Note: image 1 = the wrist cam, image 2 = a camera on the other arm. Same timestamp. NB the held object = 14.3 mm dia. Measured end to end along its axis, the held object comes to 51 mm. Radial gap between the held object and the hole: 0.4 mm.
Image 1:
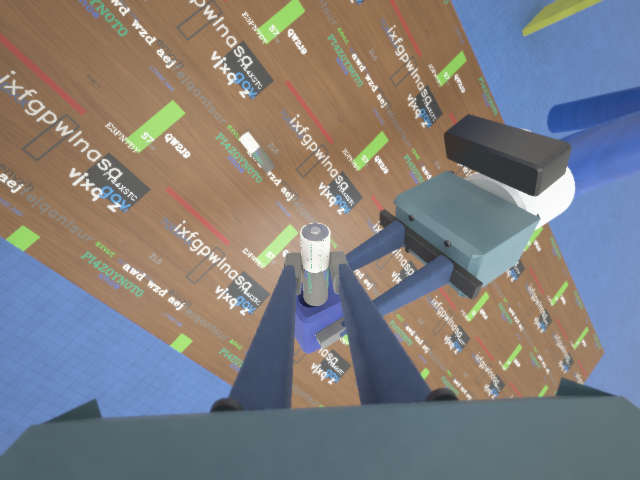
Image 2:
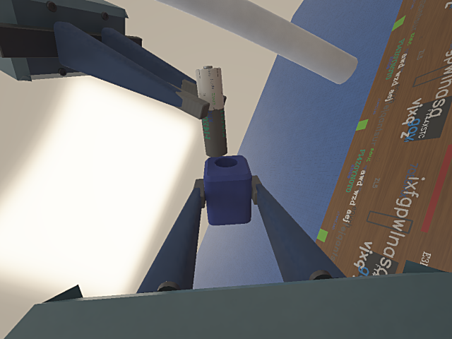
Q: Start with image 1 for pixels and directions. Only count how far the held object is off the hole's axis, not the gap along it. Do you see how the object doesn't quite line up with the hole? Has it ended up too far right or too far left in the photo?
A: It's ended up too far right.
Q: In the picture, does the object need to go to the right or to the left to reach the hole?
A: It needs to go to the left.
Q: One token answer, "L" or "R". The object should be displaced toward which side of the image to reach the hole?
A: L
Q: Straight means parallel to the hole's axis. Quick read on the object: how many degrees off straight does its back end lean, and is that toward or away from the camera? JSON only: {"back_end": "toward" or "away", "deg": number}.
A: {"back_end": "toward", "deg": 2}
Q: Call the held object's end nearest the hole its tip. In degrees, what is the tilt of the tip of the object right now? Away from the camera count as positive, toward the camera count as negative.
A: +2°
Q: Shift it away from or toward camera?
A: Away
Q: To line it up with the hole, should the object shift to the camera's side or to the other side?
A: the other side
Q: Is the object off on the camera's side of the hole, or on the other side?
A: the camera's side
